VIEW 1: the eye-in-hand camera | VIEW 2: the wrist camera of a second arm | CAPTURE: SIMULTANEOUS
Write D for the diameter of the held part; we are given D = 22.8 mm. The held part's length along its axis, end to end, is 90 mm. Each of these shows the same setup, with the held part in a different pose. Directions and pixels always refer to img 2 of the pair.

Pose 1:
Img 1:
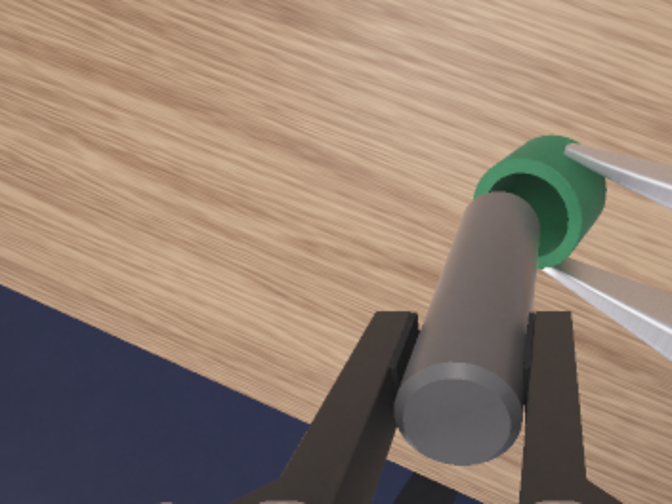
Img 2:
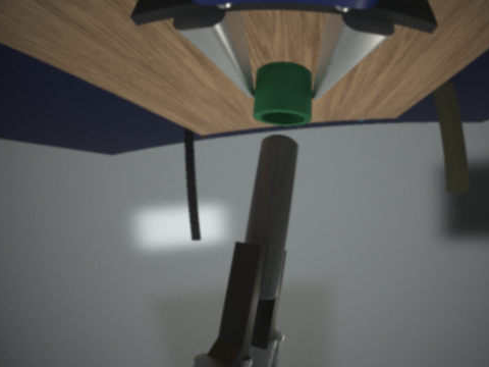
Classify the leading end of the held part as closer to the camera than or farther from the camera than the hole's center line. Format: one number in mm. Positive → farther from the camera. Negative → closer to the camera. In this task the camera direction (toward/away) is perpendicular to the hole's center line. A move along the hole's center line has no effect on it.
2.9

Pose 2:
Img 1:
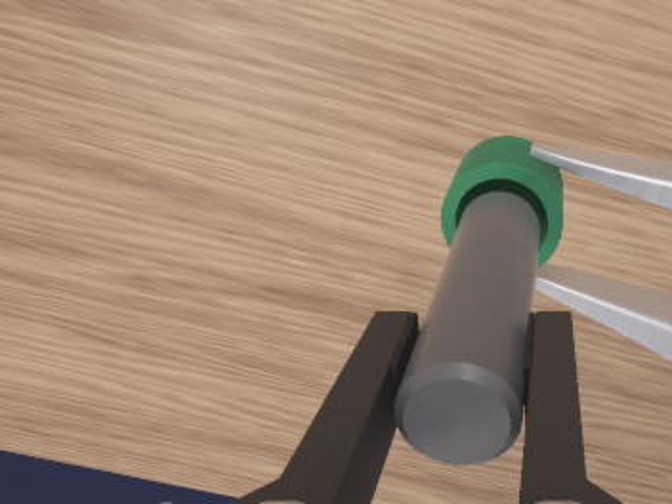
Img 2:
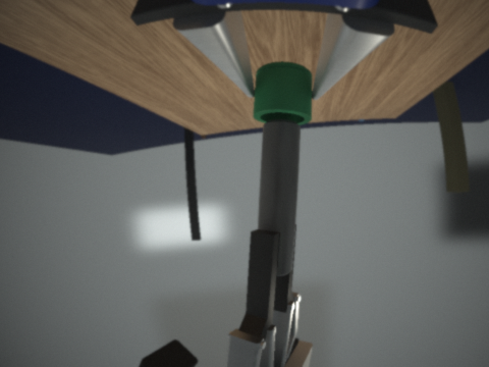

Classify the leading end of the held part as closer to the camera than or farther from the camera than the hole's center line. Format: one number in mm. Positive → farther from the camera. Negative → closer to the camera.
0.0

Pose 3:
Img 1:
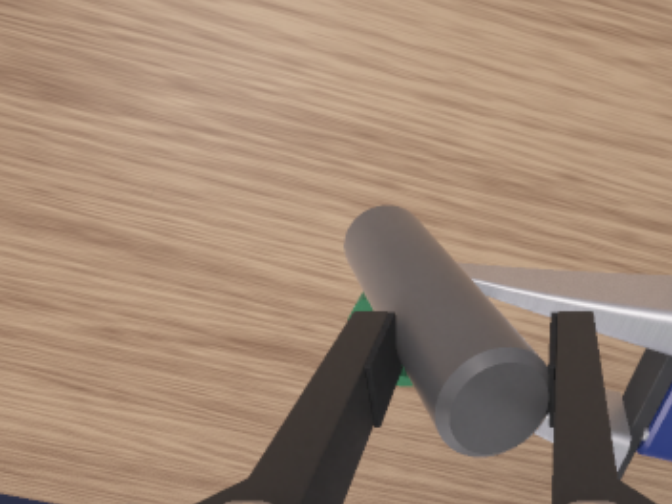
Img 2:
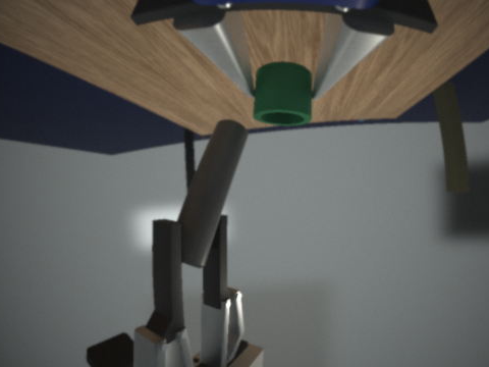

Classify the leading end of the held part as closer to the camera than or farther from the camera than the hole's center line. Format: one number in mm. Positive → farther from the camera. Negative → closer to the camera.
16.0
